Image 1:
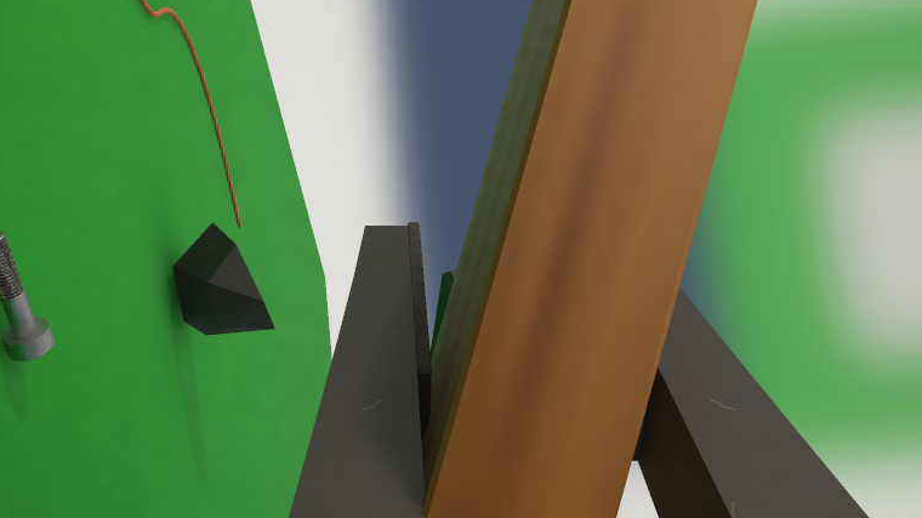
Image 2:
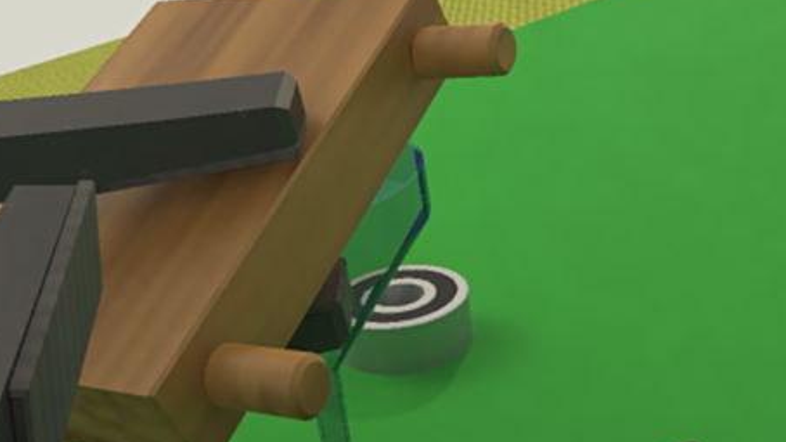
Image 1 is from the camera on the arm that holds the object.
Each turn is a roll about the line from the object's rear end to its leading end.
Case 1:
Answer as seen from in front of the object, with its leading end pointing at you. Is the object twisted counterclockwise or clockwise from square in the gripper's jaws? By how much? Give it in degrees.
Counterclockwise, 16°

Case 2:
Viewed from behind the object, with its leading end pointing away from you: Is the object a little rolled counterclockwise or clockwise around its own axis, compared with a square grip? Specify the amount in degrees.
Clockwise, 16°

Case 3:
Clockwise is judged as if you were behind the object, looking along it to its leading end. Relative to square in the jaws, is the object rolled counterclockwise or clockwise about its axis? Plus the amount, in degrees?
Clockwise, 16°

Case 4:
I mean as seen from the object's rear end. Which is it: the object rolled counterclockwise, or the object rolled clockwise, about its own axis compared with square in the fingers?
Clockwise
